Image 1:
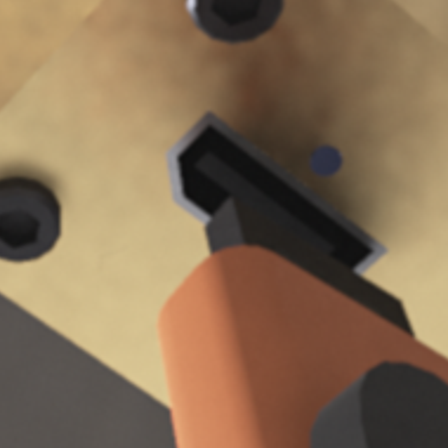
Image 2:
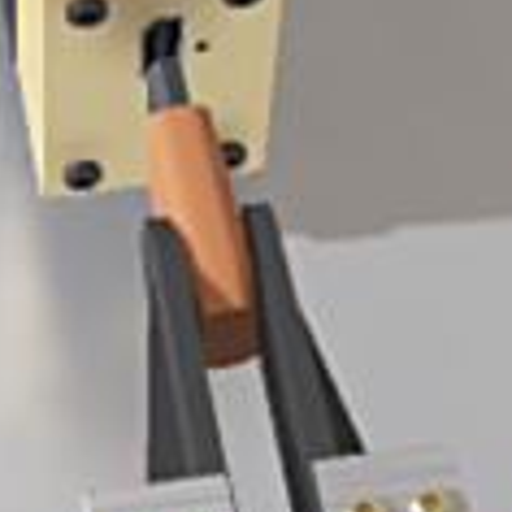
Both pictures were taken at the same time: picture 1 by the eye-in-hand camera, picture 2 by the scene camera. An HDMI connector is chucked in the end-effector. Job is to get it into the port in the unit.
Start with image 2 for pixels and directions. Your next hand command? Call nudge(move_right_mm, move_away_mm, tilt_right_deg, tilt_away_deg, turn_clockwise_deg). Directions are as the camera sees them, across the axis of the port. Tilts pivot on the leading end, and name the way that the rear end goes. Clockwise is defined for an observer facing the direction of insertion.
nudge(0.8, -2.3, -2, -4, 4)
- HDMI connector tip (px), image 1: (294, 272)
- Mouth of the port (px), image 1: (267, 214)
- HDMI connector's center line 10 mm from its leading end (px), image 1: (324, 368)
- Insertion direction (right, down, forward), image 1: [0.02, -0.58, 0.81]
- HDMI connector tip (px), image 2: (162, 85)
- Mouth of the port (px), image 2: (162, 51)
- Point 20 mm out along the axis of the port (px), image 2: (189, 177)
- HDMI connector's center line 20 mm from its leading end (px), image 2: (197, 215)
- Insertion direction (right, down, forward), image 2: [-0.14, -0.86, 0.49]
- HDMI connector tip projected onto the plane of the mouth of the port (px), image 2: (158, 62)
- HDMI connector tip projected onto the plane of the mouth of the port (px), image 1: (289, 239)
